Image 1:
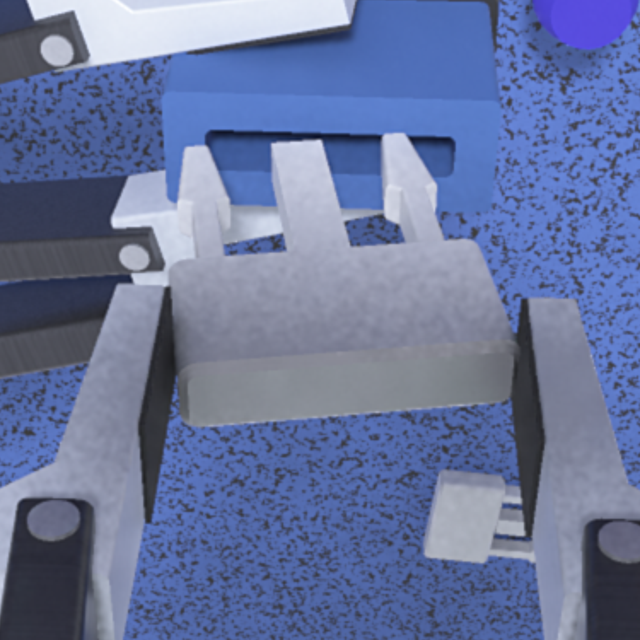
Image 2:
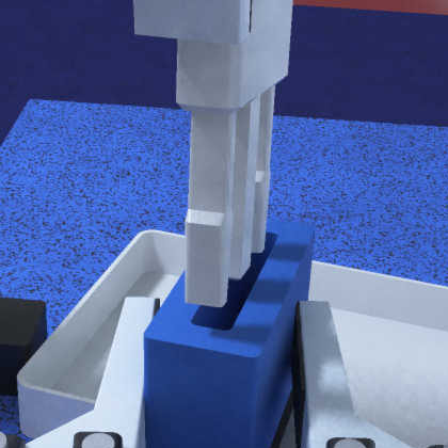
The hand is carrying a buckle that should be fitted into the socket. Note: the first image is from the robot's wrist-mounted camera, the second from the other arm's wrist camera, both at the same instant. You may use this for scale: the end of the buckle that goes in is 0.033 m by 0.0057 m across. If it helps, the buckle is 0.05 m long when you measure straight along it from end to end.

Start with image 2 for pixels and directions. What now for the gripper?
Tilt the buckle's rear end 10 degrees closer to the camera, pivoting on its leading end. Move the buckle 1.7 mm right and 4.2 mm farther from the camera. Then slide it straight in.
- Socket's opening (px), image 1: (329,153)
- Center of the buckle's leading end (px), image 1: (296,158)
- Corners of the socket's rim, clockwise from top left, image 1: (204,129), (456,136), (453,177), (205,170)
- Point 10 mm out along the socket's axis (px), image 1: (327,194)
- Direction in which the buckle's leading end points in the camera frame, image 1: [-0.12, -0.57, 0.81]
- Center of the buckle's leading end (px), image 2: (227,272)
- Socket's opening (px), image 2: (238,275)
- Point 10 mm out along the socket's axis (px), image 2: (241,220)
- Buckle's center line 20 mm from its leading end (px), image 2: (234,147)
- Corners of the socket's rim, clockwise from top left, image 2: (244,228), (279,233), (230,331), (188,324)
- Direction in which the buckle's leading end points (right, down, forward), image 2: [-0.04, 0.92, 0.38]
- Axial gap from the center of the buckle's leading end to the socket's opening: 2.7 mm
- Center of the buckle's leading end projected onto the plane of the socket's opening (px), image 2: (227,287)
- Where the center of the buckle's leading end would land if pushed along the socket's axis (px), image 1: (296,148)
